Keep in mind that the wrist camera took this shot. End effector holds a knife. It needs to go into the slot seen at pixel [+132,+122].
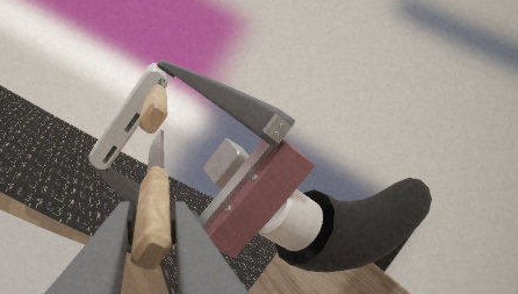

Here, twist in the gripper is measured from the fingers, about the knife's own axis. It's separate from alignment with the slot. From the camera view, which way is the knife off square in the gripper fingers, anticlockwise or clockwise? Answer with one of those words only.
clockwise
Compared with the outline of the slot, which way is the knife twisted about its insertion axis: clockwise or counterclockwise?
It's twisted counterclockwise.
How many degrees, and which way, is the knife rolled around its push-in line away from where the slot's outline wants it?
5° counterclockwise.
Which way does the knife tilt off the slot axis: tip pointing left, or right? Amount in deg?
0 degrees
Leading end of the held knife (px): (156, 136)
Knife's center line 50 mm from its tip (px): (155, 164)
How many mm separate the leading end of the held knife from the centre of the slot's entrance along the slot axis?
Unclear from this far: roughly 11 to 37 mm. A closer look would help.
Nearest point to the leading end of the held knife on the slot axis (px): (129, 131)
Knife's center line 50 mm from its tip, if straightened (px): (155, 164)
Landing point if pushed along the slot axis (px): (157, 127)
